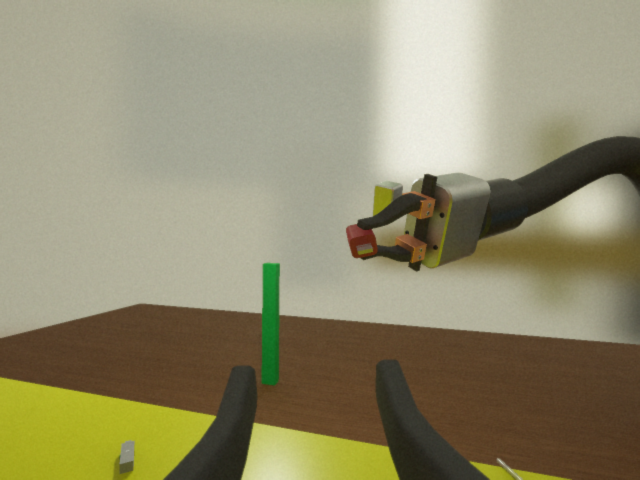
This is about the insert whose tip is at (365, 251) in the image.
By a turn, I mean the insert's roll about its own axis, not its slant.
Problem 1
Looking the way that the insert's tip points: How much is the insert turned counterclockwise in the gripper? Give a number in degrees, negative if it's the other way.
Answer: -14
